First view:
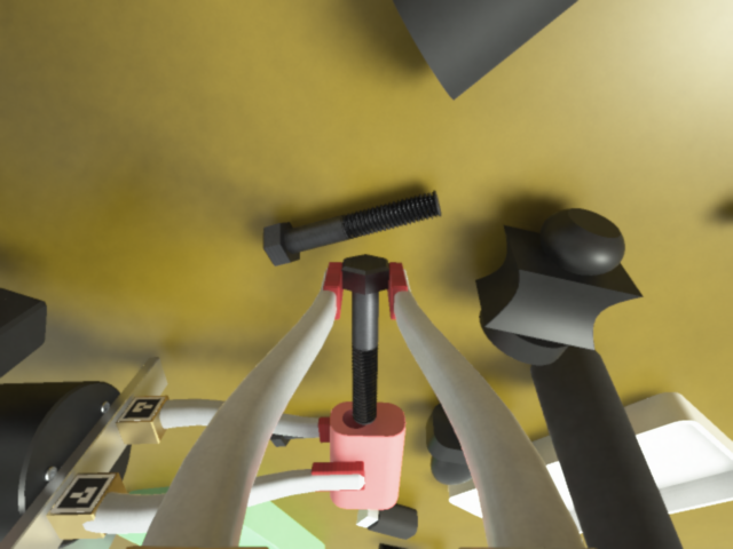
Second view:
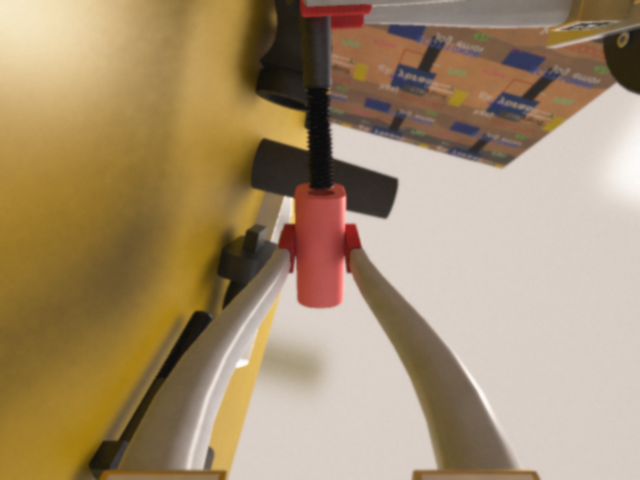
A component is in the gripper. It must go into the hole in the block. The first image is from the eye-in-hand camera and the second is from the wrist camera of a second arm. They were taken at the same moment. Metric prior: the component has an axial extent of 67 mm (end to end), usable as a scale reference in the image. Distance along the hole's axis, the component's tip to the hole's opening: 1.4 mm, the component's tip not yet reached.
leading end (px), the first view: (364, 416)
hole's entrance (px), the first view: (355, 418)
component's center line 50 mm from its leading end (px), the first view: (365, 306)
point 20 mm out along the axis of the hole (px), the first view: (357, 379)
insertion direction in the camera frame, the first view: [-0.04, 0.90, 0.43]
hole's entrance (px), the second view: (320, 192)
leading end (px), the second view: (321, 187)
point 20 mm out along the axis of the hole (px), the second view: (320, 136)
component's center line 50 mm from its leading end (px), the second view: (315, 36)
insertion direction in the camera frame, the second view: [0.00, 0.94, 0.34]
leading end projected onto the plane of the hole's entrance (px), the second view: (321, 190)
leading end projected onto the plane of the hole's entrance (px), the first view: (364, 419)
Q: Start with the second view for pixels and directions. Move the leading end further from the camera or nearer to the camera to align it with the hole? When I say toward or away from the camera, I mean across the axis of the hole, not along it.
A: nearer
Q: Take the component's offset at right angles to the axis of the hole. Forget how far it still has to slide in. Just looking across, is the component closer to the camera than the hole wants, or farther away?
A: farther away
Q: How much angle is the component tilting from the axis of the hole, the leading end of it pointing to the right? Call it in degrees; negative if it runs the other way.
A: 2
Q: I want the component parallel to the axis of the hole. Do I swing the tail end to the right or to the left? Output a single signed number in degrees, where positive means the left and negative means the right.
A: -2
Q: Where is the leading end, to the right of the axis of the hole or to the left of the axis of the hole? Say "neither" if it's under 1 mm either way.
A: neither
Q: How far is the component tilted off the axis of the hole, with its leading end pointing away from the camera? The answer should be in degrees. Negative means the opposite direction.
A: 2
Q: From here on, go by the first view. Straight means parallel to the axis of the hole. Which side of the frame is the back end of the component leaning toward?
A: Left
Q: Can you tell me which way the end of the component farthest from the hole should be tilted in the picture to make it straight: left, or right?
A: Right
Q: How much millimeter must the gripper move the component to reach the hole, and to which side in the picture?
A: 3.5 mm to the left
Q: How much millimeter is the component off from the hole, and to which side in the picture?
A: 3.5 mm to the right
